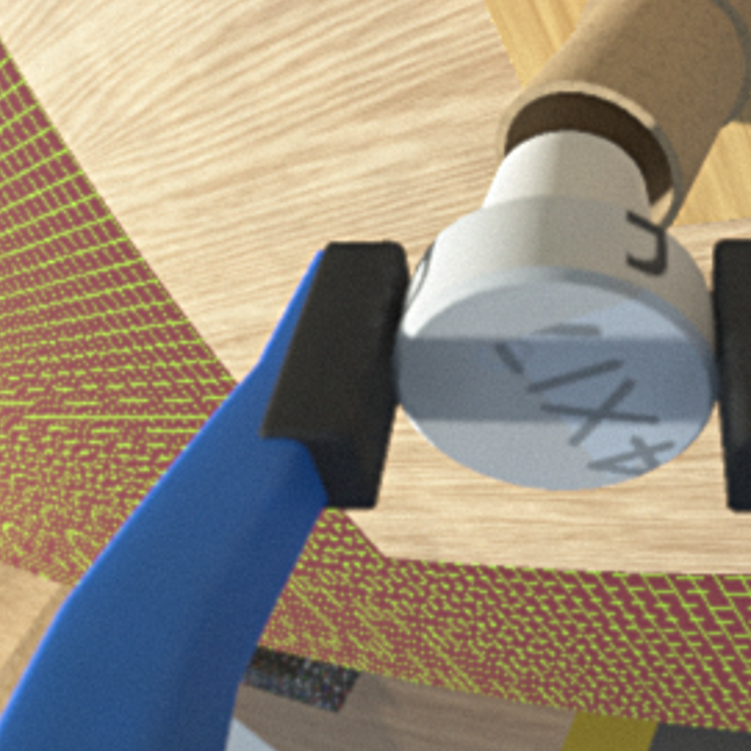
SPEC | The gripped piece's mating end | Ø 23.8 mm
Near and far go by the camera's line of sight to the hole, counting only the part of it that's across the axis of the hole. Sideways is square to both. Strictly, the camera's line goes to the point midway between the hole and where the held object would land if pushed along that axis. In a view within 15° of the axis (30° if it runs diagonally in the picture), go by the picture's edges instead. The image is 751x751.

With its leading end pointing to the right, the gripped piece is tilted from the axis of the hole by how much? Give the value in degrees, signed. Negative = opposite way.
-17
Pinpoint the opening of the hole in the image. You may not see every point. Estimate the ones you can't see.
(586, 171)
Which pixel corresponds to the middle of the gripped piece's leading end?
(569, 195)
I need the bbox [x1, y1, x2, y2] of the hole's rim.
[504, 91, 672, 243]
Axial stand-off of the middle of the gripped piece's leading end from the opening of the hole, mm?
5.9 mm
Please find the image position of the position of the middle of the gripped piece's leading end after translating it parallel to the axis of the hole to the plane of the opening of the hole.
(586, 171)
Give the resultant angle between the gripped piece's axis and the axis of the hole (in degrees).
19°
